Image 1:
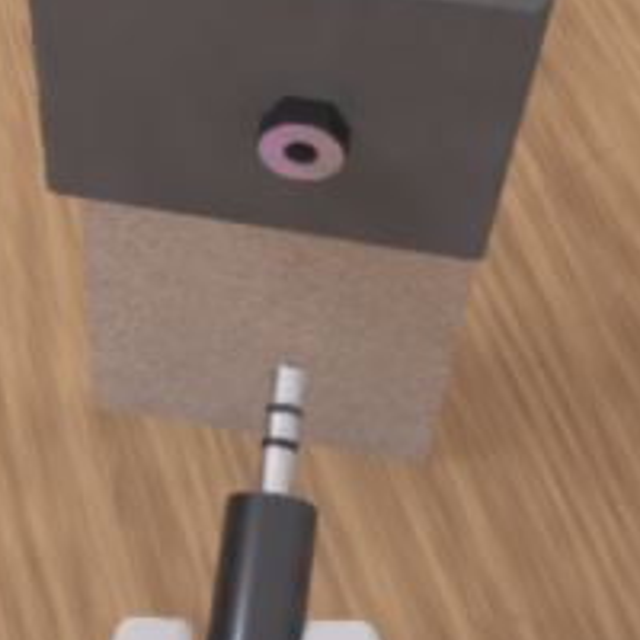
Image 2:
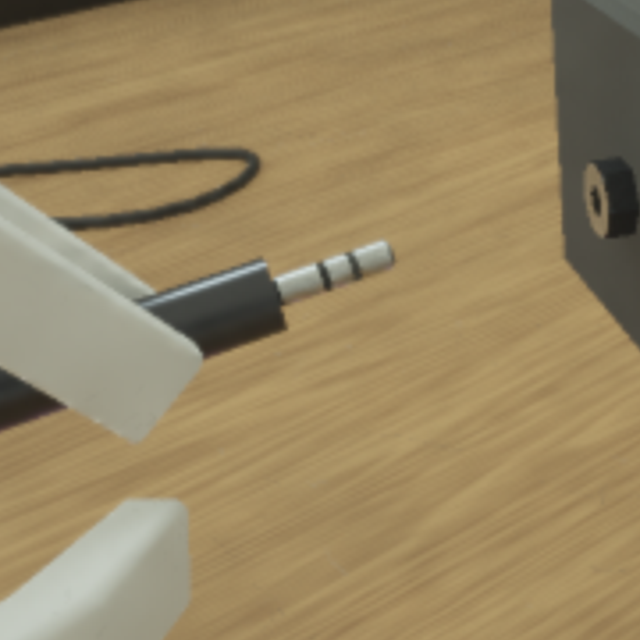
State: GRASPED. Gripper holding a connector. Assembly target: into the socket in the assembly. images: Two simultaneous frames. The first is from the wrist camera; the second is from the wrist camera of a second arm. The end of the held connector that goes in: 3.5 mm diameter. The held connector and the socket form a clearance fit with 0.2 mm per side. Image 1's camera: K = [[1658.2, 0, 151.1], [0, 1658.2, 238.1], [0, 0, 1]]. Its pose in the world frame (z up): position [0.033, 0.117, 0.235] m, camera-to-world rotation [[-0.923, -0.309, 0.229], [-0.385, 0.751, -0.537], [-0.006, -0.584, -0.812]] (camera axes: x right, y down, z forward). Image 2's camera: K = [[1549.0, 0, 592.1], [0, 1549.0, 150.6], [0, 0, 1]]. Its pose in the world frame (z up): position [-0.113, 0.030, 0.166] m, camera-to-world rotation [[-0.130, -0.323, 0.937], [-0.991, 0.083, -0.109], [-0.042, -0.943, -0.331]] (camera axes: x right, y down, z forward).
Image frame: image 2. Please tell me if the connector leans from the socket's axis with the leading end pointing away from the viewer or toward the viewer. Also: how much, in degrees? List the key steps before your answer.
If it were straight, the connector would be seen about 81° from end-on
It's seen about 83° from end-on
Its back end leans 83 - 81 = 2° away from the viewer, so its leading end points toward the viewer
Final answer: toward, 2 deg

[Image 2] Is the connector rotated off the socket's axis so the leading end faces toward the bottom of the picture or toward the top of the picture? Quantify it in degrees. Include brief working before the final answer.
Leading end at (392, 253)
30 mm back along its center line: (134, 342)
If it were straight, that would be at (123, 297)
The difference has a component of 46.6 px toward the bottom of the picture
At about 9.1 px/mm, that's 46.6 / 9.1 = 5.1 mm
Its back end leans asin(5.1 / 30) = 10° that way, so its leading end points toward the top of the picture
Final answer: up, 10 deg

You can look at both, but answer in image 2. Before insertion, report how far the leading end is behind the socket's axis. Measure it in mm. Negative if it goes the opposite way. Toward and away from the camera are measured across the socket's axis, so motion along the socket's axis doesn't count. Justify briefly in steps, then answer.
Image 2: leading end at (392, 253), socket at (596, 200)
Image 1: leading end at (289, 369), socket at (300, 152)
Let g be the gap along the axis, d the offset away from image 2's camera, and s the offset downward in image 2
s ≈ 2.3 mm
In image 2 it looks 24.2 mm out along the axis: 0.96 g + 0.28 d = 24.2
In image 1 it looks 3.0 mm across the axis (right is positive): -0.9 d + 0.43 s = 3.0
Solving: g = 25.9 mm, d = -2.2 mm
Final answer: -2.2
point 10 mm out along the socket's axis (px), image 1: (286, 227)
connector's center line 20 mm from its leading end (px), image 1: (264, 568)
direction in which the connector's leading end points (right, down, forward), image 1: [0.15, -0.89, 0.43]
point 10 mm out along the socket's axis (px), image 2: (517, 213)
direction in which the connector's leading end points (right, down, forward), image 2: [0.91, -0.31, 0.27]
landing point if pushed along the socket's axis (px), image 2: (604, 218)
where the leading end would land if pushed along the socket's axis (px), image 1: (327, 164)
